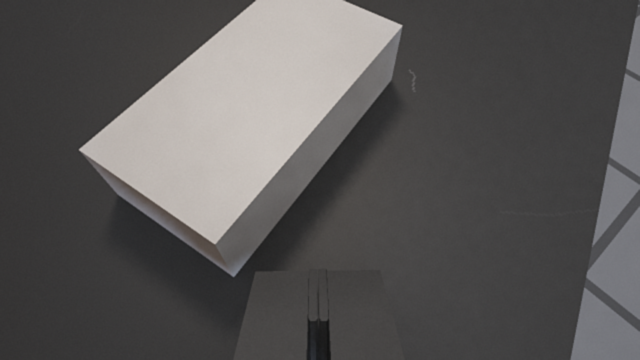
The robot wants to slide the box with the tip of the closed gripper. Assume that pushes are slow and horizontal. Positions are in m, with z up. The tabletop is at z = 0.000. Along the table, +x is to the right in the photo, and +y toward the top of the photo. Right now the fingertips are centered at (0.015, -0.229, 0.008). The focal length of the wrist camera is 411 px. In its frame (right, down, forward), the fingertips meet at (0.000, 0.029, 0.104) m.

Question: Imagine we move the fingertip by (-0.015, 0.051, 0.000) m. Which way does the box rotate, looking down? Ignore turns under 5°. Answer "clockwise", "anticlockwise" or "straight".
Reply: clockwise

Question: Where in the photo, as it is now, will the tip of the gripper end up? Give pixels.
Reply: (271, 134)
